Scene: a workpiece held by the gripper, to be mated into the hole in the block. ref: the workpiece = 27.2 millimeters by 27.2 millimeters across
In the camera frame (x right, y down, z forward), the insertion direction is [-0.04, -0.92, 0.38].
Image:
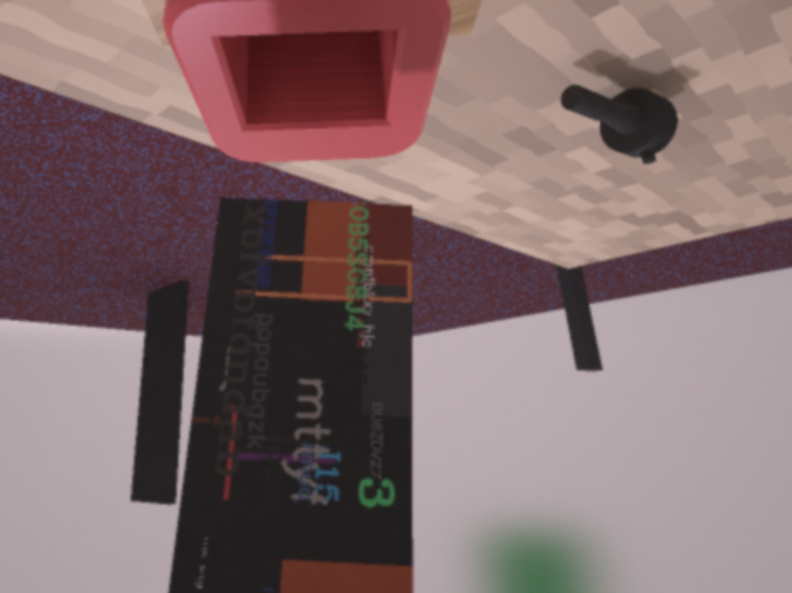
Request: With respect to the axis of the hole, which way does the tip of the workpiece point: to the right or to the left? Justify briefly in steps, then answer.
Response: Tip at [319, 231]
30 mm back along its center line: [307, 430]
If it were straight, that would be at [325, 430]
The difference has a component of 18.4 px to the left
At about 6.99 px/mm, that's 18.4 / 6.99 = 2.6 mm
Its tail end leans asin(2.6 / 30) = 5° that way, so its tip points to the right
=> right
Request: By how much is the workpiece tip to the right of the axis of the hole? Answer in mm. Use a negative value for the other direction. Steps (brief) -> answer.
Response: Tip at [319, 231], hole at [313, 87]
Gap along the axis ≈ 26.2 mm
Pushed straight in, it lands at [315, 93]
Its miss has a component of 2.0 px to the right
Scale that way ≈ 5.6 px/mm
Offset = 2.0 / 5.6 = 0.4 mm
=> +0.4
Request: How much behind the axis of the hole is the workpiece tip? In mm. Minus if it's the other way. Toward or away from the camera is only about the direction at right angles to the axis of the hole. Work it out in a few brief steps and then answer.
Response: Tip at [319, 231], hole at [313, 87]
Gap along the axis ≈ 26.2 mm
Pushed straight in, it lands at [315, 93]
Its miss has a component of 6.4 px away from the viewer
Scale that way ≈ 3.08 px/mm
Offset = 6.4 / 3.08 = 2.1 mm
=> +2.1
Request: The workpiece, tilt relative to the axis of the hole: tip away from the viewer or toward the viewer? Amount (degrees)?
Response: 1° toward
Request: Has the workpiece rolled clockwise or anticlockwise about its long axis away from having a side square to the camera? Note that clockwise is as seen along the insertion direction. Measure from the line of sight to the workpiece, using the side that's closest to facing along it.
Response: anticlockwise
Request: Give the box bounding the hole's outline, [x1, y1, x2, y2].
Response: [218, 33, 399, 128]
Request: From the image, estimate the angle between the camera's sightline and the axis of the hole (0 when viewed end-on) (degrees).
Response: 57
